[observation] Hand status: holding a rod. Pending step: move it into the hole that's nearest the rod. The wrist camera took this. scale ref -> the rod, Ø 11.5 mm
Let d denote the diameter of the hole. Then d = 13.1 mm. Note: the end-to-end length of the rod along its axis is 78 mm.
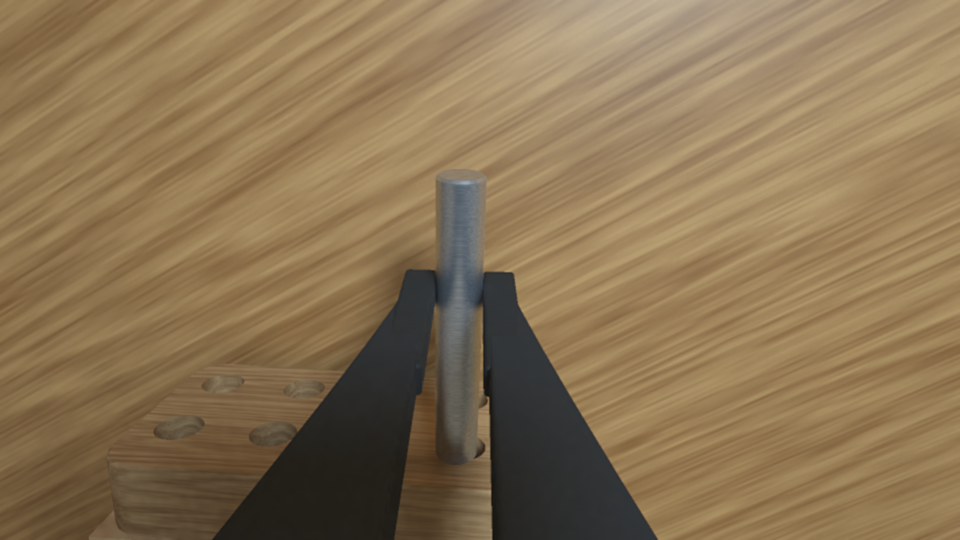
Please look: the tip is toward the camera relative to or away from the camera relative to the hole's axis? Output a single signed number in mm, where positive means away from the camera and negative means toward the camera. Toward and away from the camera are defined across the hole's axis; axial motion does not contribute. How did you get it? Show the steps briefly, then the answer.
Tip at (456, 451), hole at (462, 446)
Gap along the axis ≈ 0.9 mm
Pushed straight in, it lands at (456, 454)
Its miss has a component of 8.2 px toward the camera
Scale that way ≈ 2.05 px/mm
Offset = 8.2 / 2.05 = 4.0 mm
So: -4.0

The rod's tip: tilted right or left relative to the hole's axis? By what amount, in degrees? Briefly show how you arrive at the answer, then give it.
Tip at (456, 451)
50 mm back along its center line: (459, 289)
If it were straight, that would be at (464, 279)
The difference has a component of 4.8 px left
At about 4.04 px/mm, that's 4.8 / 4.04 = 1.2 mm
Its back end leans asin(1.2 / 50) = 1° that way, so its tip points right
So: 1° right

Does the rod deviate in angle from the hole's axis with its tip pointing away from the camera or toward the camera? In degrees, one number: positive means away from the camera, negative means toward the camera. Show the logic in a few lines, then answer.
Tip at (456, 451)
50 mm back along its center line: (459, 289)
If it were straight, that would be at (464, 279)
The difference has a component of 8.6 px toward the camera
At about 1.22 px/mm, that's 8.6 / 1.22 = 7.0 mm
Its back end leans asin(7.0 / 50) = 8° that way, so its tip points away from the camera
So: +8

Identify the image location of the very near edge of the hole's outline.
(462, 460)

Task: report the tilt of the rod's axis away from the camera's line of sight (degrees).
48

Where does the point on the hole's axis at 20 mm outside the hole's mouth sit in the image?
(466, 382)

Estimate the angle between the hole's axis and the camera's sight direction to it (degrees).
57

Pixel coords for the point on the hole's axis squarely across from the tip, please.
(462, 443)
